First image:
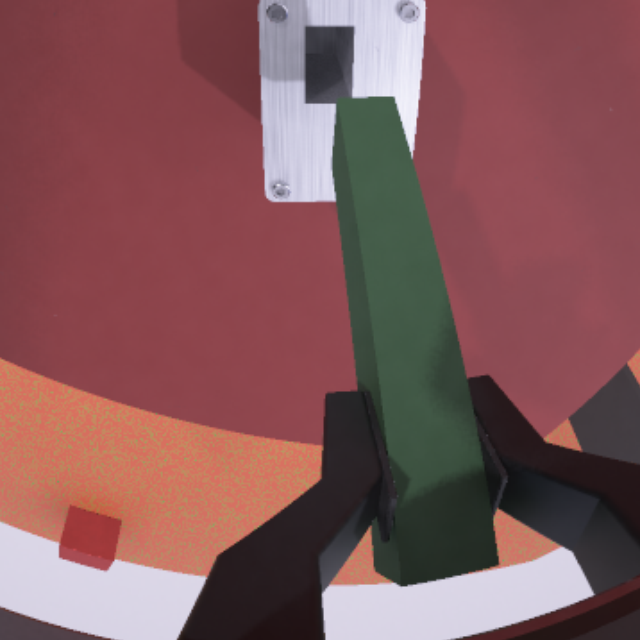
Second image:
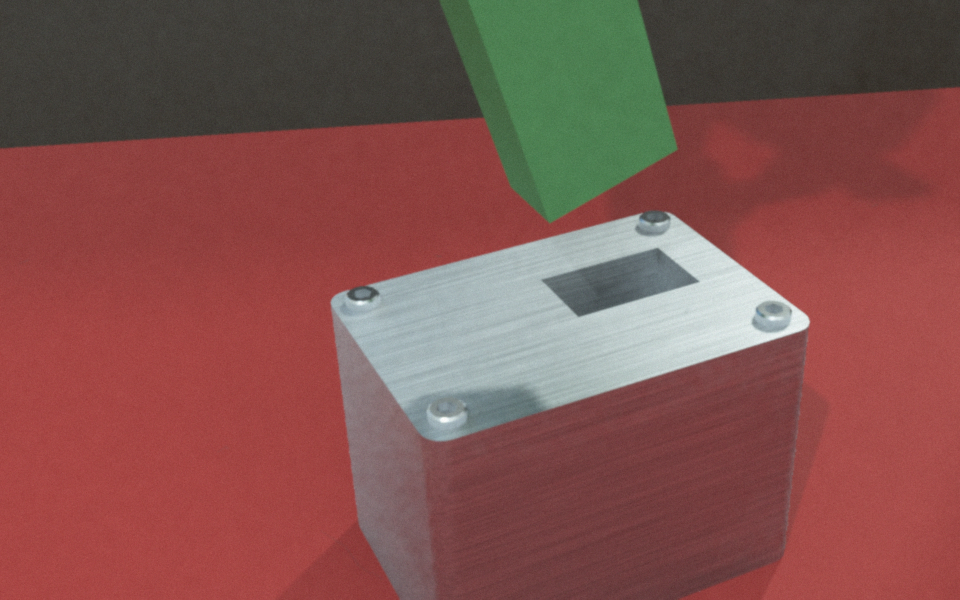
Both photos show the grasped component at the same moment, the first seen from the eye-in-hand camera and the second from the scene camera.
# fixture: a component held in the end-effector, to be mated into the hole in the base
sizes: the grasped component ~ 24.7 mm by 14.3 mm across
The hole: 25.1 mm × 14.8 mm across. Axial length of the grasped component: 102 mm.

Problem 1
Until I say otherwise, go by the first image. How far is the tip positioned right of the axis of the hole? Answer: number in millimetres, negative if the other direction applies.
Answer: 3.2
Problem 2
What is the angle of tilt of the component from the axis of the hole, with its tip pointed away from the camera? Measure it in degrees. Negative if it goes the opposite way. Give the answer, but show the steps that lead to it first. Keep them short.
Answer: Tip at (361, 132)
50 mm back along its center line: (394, 309)
If it were straight, that would be at (400, 262)
The difference has a component of 53.1 px away from the camera
At about 3.54 px/mm, that's 53.1 / 3.54 = 15.0 mm
Its tail end leans asin(15.0 / 50) = 17° that way, so its tip points towards the camera
=> -17
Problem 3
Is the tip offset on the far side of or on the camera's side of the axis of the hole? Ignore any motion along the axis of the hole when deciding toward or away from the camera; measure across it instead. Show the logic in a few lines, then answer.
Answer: The first image: tip at (361, 132), hole at (329, 65)
The second image: tip at (592, 168), hole at (619, 280)
Let g be the gap along the axis, d the offset away from the first image's camera, and s the offset to the right in the first image
s ≈ 3.2 mm
In the first image it looks 19.1 mm out along the axis: 0.34 g + 0.94 d - 0.03 s = 19.1
In the second image it looks 18.5 mm out along the axis: 0.86 g - 0.37 d - 0.34 s = 18.5
Solving: g = 27.3 mm, d = 10.5 mm
=> far side
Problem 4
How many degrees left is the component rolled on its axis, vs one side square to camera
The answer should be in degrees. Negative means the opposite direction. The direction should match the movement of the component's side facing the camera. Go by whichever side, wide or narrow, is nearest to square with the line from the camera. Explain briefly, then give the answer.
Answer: Across its tip, its midline runs from (334, 133) to (387, 131)
Square to the camera, that would run from (334, 138) to (387, 127)
So it's rolled about 14° right
=> -14
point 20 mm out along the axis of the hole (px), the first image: (336, 90)
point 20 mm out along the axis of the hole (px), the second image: (621, 182)
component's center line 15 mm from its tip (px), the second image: (568, 93)
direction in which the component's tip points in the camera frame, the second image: [0.31, 0.73, 0.61]
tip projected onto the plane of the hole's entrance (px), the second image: (592, 308)
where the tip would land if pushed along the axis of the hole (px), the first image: (348, 92)
